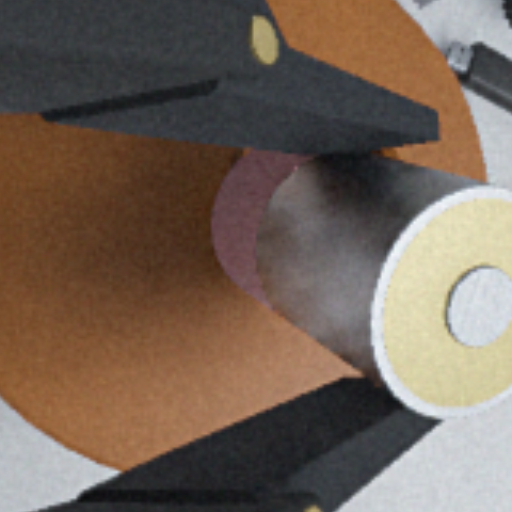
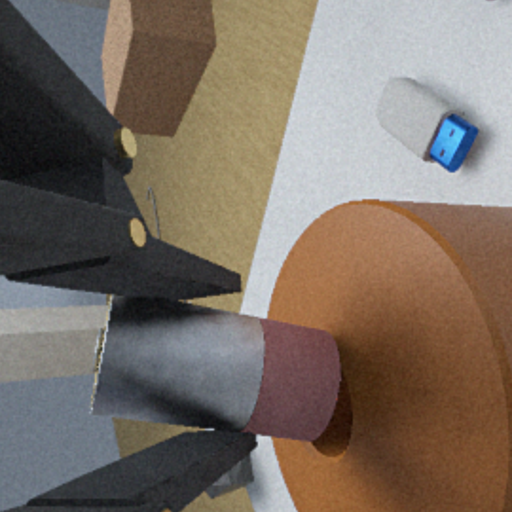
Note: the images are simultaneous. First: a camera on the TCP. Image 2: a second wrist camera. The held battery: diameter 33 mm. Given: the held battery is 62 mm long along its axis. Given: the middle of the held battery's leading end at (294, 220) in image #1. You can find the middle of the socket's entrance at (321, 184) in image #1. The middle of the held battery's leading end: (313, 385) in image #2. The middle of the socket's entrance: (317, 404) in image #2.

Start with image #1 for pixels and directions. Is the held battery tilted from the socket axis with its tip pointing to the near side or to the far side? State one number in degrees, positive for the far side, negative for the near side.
-3.8
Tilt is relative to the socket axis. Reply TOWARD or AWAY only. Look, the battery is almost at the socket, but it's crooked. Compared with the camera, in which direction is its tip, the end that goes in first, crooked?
TOWARD
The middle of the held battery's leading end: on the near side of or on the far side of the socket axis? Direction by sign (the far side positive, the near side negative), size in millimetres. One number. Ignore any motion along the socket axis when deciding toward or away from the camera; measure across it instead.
-8.9
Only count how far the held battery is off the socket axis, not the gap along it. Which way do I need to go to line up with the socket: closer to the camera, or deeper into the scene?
Deeper into the scene.
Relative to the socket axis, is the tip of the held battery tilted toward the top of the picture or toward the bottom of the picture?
up
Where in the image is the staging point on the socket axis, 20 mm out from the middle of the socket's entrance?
(357, 175)
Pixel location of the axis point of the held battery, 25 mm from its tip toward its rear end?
(354, 247)
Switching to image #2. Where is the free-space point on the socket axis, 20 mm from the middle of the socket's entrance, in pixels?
(259, 412)
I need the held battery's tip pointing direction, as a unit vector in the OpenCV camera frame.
[0.94, 0.17, 0.29]
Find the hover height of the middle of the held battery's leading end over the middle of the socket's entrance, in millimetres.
5.4
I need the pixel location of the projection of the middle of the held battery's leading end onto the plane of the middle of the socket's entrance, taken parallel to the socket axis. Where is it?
(329, 383)
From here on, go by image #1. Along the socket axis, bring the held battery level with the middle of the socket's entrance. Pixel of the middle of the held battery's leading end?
(286, 221)
